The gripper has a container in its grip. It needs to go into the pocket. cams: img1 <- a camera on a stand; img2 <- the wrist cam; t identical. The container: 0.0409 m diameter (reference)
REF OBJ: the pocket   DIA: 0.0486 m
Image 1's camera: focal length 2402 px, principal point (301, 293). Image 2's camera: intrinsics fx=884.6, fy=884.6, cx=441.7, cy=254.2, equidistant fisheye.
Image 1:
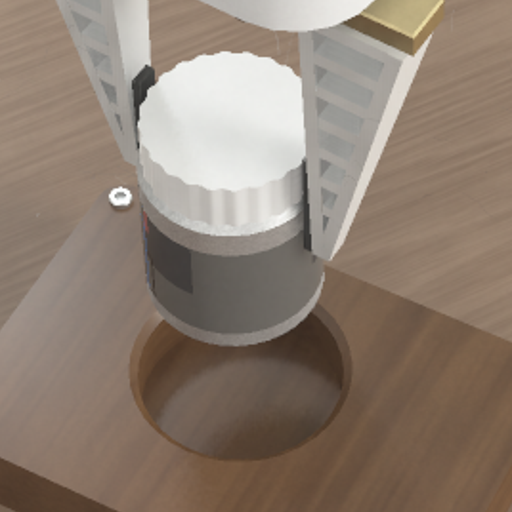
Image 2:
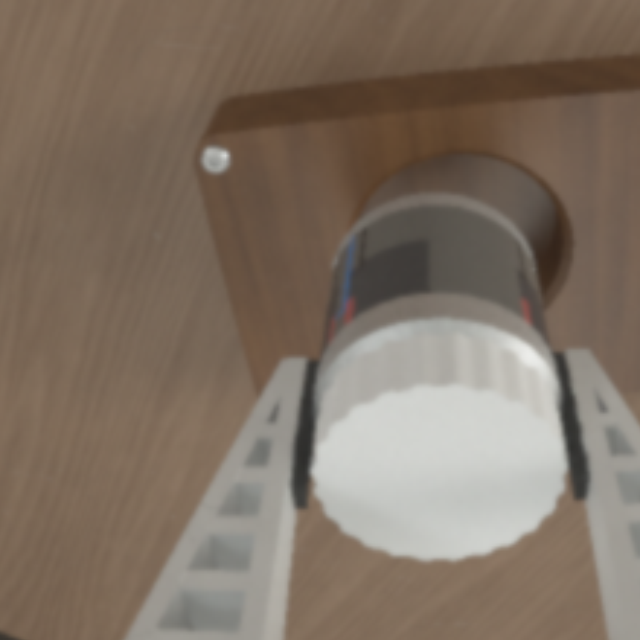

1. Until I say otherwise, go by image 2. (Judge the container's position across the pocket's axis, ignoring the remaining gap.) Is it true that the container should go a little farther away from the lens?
Yes

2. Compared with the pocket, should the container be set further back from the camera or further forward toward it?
Further back

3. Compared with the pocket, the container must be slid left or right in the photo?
Right
